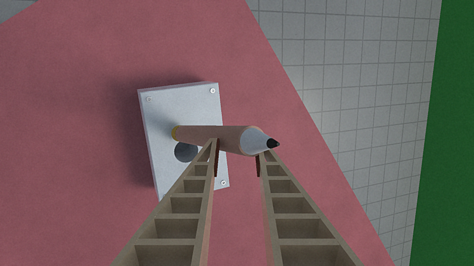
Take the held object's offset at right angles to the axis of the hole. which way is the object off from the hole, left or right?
left

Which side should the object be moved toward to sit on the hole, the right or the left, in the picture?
right

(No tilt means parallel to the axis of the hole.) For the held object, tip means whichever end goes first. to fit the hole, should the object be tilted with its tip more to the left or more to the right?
right

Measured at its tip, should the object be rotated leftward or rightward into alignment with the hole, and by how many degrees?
Rightward, 4°

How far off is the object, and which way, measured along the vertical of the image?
15 mm toward the top

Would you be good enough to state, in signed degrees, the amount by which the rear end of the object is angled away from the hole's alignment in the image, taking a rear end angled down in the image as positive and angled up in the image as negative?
-10°
